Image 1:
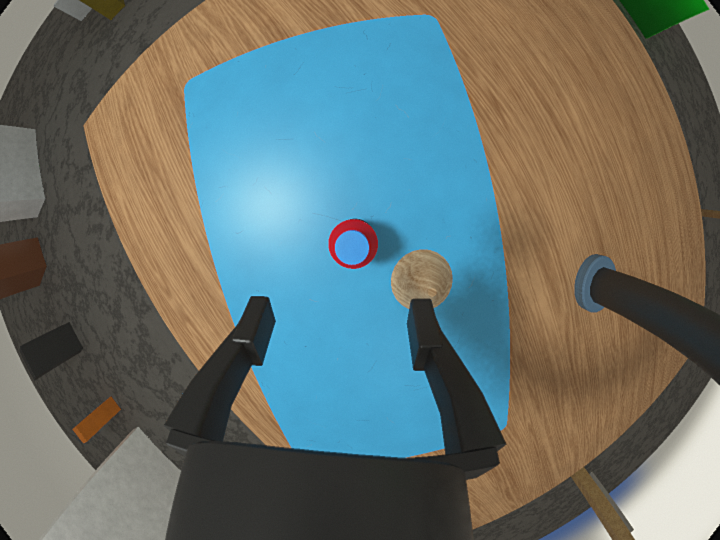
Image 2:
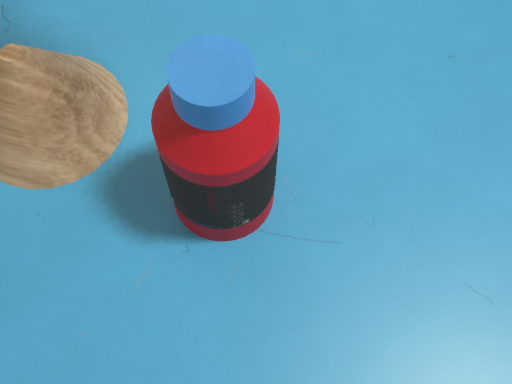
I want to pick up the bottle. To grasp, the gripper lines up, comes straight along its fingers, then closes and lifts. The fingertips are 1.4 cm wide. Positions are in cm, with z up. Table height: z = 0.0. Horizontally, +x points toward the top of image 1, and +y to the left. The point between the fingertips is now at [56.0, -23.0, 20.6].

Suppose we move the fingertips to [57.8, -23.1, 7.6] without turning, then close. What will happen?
It's held firmly, and lifts cleanly.

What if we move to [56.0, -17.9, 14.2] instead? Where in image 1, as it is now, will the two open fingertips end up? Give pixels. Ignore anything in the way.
[233, 276] and [315, 278]

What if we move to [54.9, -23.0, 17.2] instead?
[292, 309] and [398, 310]

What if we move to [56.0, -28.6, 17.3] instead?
[391, 290] and [491, 290]

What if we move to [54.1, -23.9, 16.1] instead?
[311, 315] and [409, 316]

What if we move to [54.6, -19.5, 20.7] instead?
[210, 333] and [328, 341]

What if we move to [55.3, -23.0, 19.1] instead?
[283, 312] and [402, 315]

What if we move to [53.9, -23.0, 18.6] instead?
[287, 333] and [400, 336]

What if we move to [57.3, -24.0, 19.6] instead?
[296, 276] and [425, 278]
